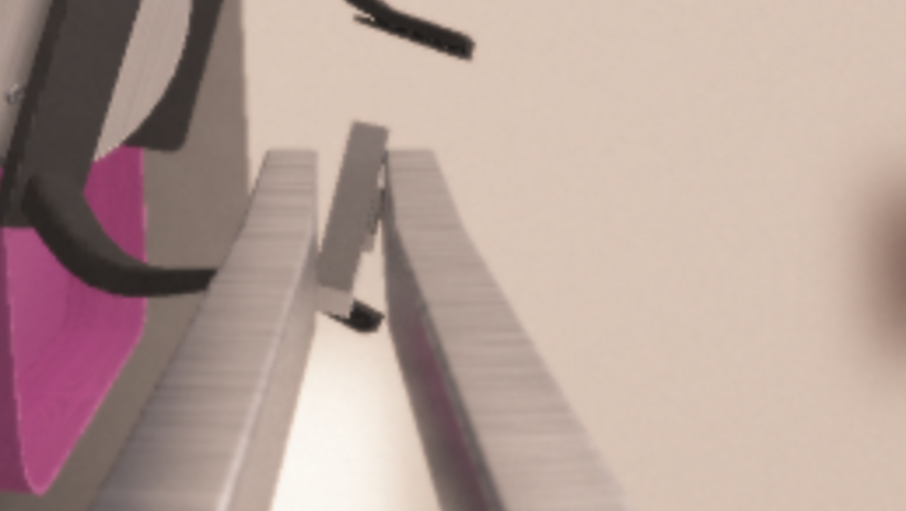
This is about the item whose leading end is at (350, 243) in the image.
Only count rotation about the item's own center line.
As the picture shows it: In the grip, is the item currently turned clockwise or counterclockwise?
Clockwise
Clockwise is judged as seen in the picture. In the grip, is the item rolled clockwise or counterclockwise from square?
Clockwise
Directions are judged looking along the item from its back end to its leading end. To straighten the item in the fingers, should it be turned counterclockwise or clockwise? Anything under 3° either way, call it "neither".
Counterclockwise
